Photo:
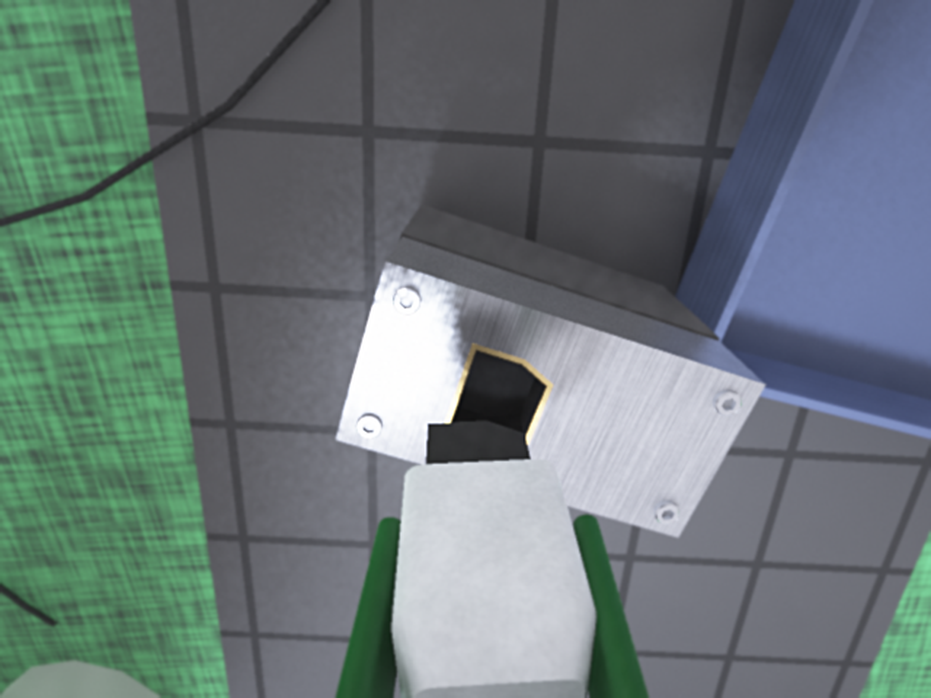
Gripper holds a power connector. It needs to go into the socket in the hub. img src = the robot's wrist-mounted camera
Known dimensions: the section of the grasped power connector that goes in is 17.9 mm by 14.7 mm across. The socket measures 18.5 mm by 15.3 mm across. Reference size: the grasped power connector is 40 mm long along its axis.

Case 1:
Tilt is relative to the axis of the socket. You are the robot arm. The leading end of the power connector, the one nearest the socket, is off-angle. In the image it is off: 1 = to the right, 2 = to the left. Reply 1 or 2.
2

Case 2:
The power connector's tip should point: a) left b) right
b

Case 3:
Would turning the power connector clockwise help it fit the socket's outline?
Yes.

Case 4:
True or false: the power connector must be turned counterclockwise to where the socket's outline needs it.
False

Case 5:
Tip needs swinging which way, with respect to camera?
Away from the camera.

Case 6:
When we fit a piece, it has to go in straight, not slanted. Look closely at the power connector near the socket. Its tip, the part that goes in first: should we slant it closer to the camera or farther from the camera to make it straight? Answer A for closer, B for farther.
B

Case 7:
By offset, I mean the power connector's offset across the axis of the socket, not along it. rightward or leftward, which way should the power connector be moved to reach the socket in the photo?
rightward

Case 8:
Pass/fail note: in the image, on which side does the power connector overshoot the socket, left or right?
Left

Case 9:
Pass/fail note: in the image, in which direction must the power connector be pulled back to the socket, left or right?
Right
